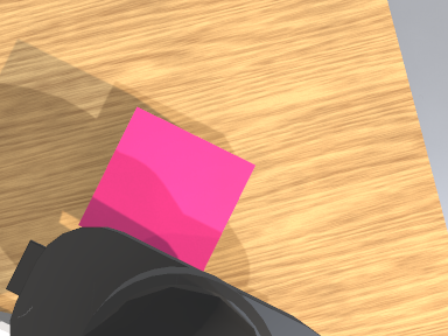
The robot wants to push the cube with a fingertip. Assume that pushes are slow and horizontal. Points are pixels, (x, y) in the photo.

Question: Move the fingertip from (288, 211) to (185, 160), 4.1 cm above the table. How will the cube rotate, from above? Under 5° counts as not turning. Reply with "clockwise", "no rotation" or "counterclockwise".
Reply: counterclockwise
